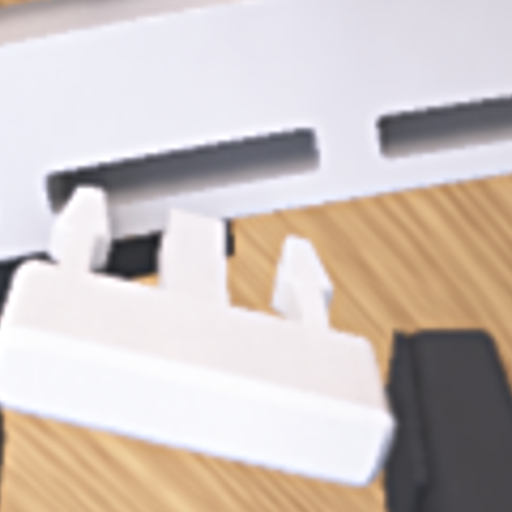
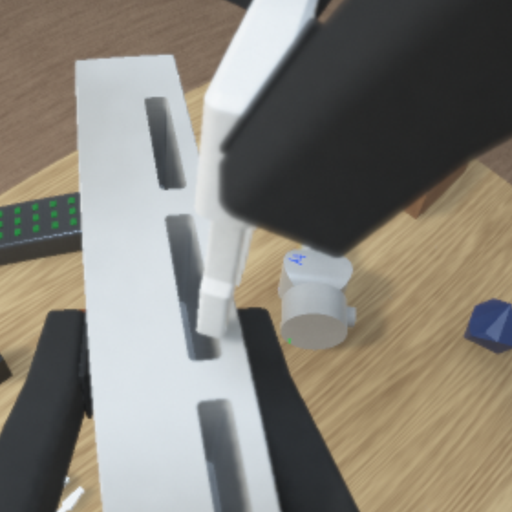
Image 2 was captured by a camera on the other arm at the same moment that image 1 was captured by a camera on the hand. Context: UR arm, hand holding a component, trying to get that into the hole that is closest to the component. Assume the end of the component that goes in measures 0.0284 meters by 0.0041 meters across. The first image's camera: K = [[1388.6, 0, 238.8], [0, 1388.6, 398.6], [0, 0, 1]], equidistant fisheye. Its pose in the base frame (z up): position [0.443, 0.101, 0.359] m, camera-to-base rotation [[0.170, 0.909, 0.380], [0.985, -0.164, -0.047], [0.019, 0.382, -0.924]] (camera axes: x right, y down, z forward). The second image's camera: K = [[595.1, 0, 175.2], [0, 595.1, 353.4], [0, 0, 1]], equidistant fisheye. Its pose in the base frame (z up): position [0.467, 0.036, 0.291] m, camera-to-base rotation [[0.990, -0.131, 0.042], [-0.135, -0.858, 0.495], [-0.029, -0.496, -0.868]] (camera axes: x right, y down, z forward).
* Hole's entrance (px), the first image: [181, 171]
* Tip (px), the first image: [192, 231]
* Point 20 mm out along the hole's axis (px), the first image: [180, 234]
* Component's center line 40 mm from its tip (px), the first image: [191, 397]
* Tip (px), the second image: [230, 271]
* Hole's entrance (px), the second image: [191, 280]
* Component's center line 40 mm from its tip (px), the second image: [269, 50]
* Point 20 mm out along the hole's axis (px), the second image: [200, 190]
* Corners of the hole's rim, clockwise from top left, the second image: [164, 215], [192, 213], [223, 358], [188, 362]
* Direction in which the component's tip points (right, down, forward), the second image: [-0.04, 0.50, 0.86]
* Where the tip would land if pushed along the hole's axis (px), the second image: [229, 277]
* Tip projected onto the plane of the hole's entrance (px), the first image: [192, 225]

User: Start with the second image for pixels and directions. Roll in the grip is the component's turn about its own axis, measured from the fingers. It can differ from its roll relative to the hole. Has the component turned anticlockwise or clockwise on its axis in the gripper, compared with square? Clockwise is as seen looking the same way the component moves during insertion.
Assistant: Clockwise

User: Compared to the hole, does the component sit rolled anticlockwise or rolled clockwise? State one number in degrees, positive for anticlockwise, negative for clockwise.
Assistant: -24.8

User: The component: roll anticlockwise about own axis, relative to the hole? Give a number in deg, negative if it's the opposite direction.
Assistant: -24.8

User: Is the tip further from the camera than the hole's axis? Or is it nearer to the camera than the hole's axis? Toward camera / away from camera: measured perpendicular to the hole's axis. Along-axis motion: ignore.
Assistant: Further
